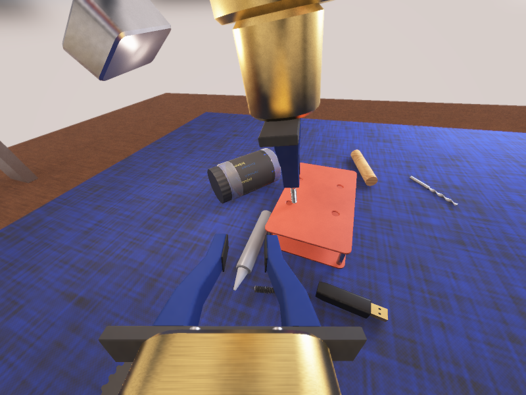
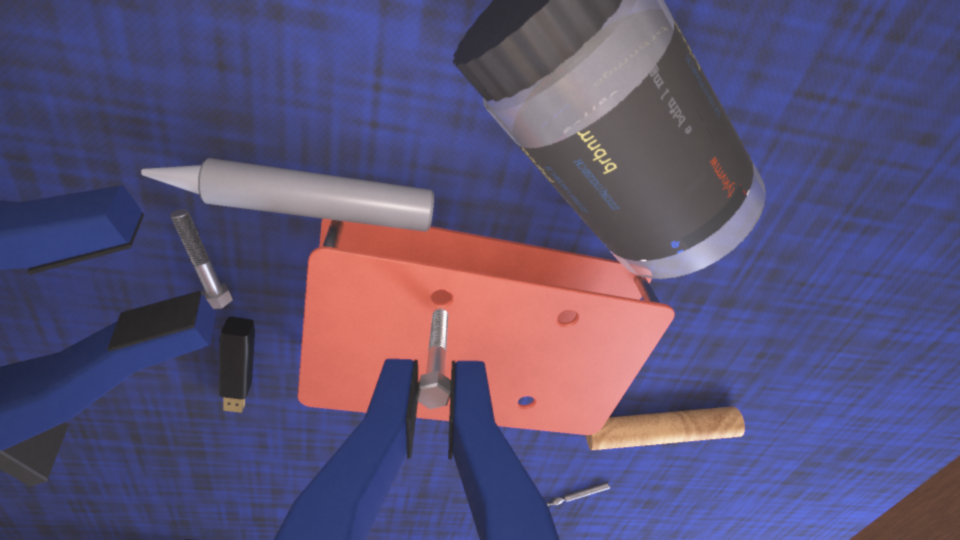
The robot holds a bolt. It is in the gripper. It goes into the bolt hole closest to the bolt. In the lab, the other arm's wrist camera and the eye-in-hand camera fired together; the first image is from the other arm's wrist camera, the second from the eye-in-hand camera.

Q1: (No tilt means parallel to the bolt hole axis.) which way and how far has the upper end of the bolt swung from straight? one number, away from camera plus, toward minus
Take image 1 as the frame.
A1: -3°

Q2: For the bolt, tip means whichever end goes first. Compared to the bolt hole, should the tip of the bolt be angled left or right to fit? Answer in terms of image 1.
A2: Left.

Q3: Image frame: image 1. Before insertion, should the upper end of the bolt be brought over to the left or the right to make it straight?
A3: right

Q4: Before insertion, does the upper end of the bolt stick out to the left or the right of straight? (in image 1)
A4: left

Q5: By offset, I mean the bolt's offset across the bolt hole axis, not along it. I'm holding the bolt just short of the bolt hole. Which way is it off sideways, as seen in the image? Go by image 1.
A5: Right.

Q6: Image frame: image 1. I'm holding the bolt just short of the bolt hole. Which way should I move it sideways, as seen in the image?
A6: Left.

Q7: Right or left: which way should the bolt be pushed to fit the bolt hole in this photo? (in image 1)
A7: It should be pushed to the left.
